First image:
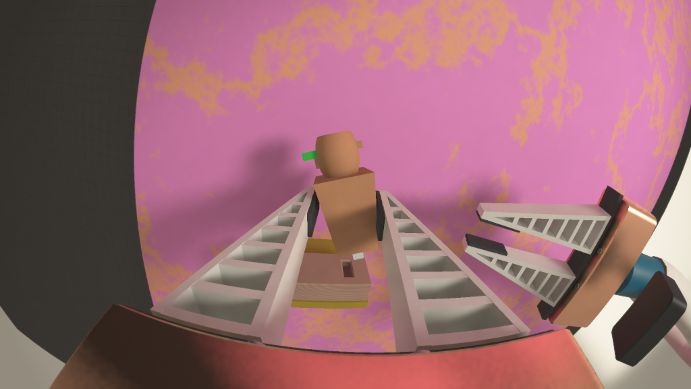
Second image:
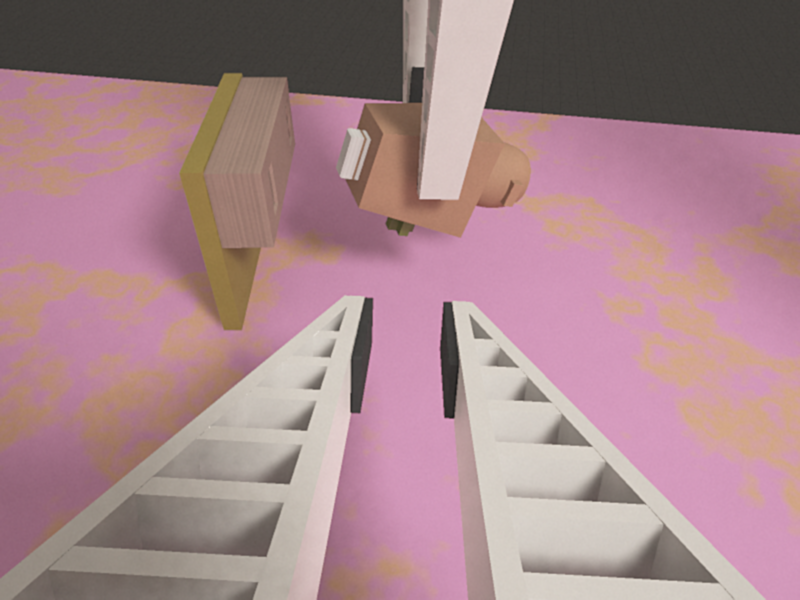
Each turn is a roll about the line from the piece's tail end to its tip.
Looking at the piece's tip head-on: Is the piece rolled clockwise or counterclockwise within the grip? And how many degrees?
Clockwise, 5.5°
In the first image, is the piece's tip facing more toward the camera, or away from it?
Away
